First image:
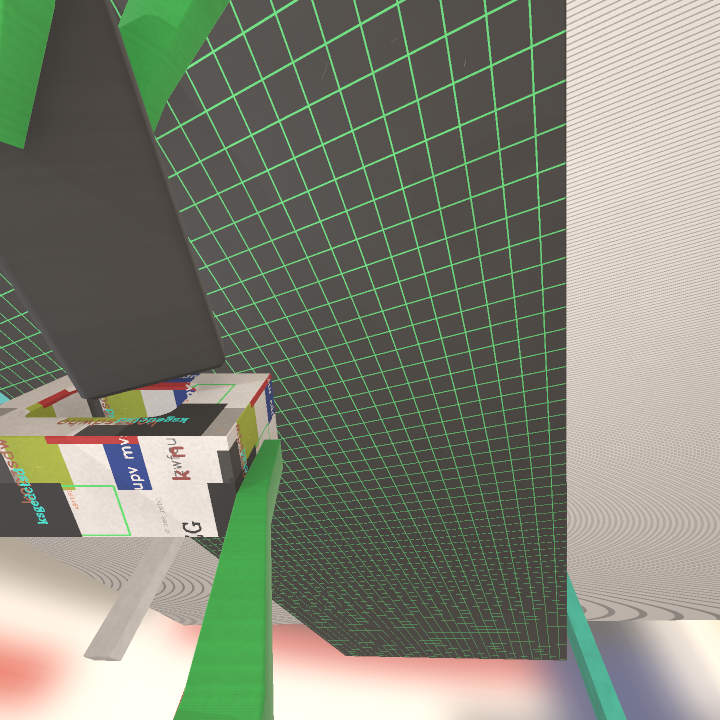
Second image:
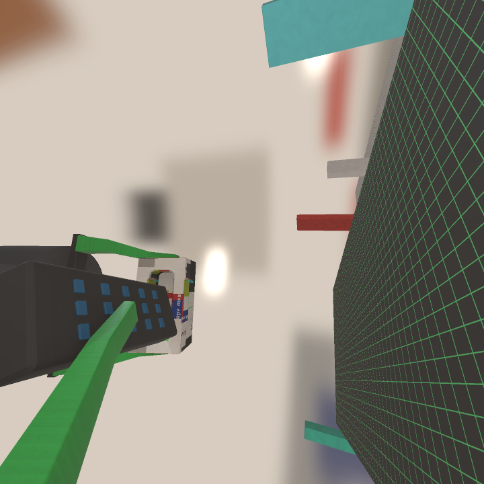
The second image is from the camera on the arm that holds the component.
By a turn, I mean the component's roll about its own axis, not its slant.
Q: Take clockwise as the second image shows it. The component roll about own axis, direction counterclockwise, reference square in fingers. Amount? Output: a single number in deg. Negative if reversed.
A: 23
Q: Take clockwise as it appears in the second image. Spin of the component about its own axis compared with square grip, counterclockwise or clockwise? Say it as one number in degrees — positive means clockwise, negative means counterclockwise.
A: -23
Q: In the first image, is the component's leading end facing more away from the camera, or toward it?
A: Away
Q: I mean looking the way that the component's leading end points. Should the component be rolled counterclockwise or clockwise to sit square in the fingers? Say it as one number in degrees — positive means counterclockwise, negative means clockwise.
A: -23
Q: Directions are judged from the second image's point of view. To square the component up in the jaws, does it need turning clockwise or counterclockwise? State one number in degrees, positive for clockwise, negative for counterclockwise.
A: 23
